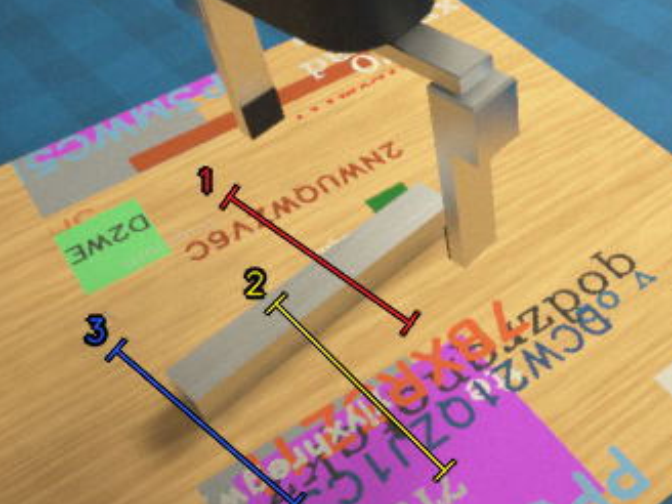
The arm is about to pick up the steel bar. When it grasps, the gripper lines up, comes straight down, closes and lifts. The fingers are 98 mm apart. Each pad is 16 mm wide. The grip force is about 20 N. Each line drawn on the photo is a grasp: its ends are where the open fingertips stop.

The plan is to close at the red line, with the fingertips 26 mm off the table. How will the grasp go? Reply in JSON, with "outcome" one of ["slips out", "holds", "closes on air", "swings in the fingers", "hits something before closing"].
{"outcome": "closes on air"}
